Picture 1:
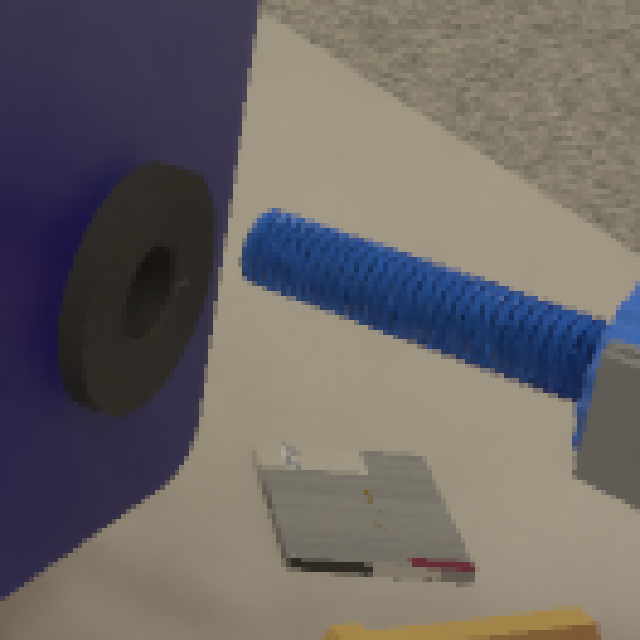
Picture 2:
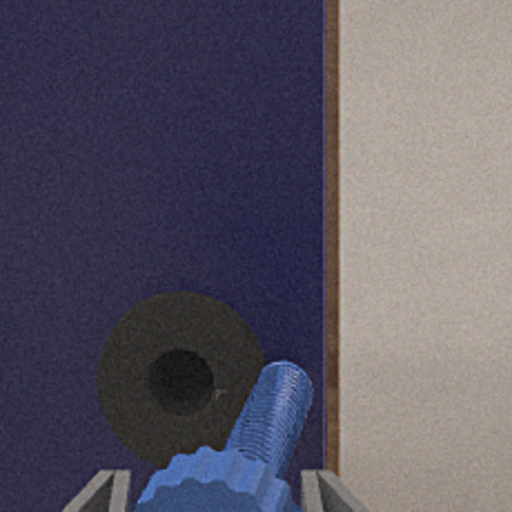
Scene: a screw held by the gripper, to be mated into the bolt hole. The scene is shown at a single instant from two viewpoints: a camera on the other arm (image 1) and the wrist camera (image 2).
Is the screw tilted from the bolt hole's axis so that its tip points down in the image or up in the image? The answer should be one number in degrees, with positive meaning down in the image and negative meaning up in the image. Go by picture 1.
-2
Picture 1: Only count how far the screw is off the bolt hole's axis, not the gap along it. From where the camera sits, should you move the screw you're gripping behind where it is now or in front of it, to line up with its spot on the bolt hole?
In front
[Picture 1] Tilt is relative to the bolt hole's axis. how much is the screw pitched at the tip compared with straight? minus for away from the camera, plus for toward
-7°
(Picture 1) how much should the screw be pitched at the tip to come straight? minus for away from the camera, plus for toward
+7°
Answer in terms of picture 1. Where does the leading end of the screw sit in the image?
(262, 246)
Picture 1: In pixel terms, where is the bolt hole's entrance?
(152, 294)
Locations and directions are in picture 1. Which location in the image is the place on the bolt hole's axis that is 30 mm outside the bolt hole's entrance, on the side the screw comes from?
(458, 394)
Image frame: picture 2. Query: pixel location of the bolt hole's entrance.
(180, 384)
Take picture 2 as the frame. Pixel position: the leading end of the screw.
(285, 388)
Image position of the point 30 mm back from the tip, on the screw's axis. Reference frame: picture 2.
(237, 501)
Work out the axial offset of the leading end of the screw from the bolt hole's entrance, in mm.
4 mm
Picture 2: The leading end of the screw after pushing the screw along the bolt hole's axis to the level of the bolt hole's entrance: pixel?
(286, 377)
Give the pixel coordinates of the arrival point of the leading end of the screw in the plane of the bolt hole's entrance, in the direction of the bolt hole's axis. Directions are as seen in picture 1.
(230, 236)
